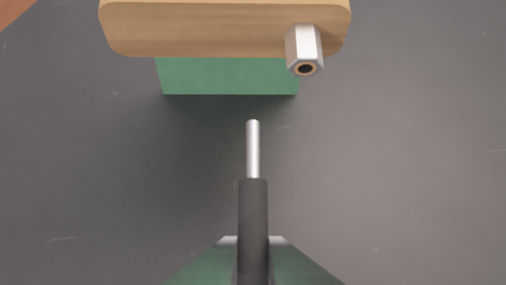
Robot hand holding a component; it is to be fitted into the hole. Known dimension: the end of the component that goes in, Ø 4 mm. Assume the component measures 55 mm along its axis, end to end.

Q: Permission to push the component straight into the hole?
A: No. Shift the component 15 mm right and 2 mm to the near side. Then slide it straight in.
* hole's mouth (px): (305, 68)
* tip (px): (252, 121)
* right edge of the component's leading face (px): (258, 121)
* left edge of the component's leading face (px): (247, 121)
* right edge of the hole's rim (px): (313, 68)
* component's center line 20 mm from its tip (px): (252, 190)
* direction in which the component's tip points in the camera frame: [0.00, -0.89, 0.46]
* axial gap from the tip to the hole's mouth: 15 mm
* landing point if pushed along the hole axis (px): (251, 77)
